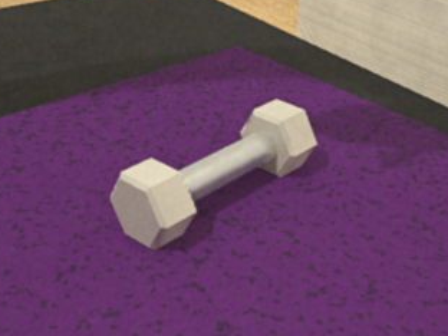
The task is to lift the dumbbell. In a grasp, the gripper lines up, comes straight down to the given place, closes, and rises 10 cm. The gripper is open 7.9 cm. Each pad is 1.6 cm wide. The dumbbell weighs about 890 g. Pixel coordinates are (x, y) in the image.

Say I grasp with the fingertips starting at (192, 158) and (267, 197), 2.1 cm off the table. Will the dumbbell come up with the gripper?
Yes.
